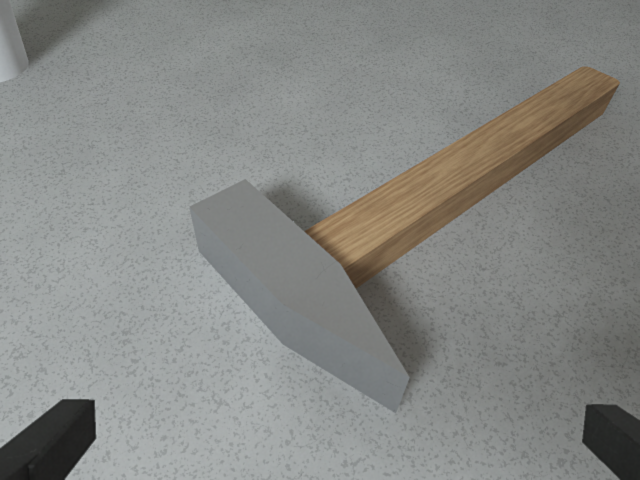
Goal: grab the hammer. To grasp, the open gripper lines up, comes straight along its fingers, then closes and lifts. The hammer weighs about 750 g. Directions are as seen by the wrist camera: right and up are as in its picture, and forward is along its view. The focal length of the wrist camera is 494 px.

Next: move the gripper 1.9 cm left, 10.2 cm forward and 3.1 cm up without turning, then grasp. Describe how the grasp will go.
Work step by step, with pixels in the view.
Open fingertips: (161, 258) and (413, 264)
Their height above the table: 2.2 cm
Way in: clear.
The fingers overlap it by 1.8 cm from their tips.
They meet a corner or a slope.
That's too steep for friction to hold.
Answer: It slips out of the fingers as they lift.

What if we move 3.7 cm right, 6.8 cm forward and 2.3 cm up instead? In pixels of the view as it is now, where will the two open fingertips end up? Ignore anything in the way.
(289, 283) and (585, 289)

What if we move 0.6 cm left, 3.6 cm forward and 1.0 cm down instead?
(133, 409) and (499, 413)

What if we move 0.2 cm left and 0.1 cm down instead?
(88, 422) and (575, 426)

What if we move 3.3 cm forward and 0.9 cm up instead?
(148, 343) and (522, 348)
